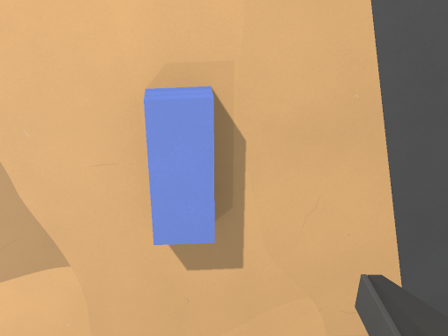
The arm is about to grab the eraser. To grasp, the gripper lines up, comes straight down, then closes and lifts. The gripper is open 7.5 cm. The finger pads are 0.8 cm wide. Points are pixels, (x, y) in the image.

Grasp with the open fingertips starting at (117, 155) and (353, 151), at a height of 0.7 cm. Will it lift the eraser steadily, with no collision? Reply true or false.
true
